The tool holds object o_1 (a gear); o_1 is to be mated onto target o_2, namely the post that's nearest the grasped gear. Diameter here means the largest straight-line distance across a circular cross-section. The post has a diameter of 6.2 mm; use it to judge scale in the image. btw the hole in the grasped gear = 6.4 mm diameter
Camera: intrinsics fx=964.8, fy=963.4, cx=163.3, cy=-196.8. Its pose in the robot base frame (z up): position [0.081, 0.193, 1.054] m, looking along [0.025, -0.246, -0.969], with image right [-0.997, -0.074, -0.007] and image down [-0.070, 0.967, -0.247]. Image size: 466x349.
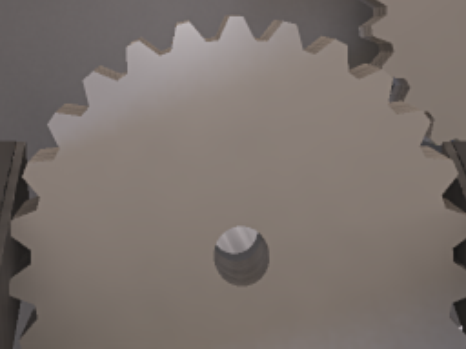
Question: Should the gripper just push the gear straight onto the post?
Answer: Not yet. Swing the gear's back end 3° toward the top of the picture, pivoting on its leading end. Then guide it straight on.
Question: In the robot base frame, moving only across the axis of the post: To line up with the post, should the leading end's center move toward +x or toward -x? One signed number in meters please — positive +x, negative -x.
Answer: 0.000
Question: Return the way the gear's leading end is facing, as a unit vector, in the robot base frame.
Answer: [0.00, -0.05, -1.00]
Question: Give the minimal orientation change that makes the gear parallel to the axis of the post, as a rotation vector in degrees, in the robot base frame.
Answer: [3, 0, 0]
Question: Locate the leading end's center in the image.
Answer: [235, 233]
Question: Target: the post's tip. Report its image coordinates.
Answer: [233, 227]
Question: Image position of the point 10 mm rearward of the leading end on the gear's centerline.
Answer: [241, 254]
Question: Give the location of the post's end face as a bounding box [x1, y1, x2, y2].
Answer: [210, 202, 257, 253]
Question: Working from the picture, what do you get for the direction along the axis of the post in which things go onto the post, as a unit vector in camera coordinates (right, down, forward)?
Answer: [0.01, 0.25, 0.97]
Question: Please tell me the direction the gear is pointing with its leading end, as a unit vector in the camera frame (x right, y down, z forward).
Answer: [0.01, 0.20, 0.98]
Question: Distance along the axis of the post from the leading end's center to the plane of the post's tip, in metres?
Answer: Hard to tell from nearly end-on: about 0.001 to 0.016 m. A look from the side would help.
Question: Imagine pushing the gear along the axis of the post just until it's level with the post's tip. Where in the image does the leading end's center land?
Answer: [233, 228]
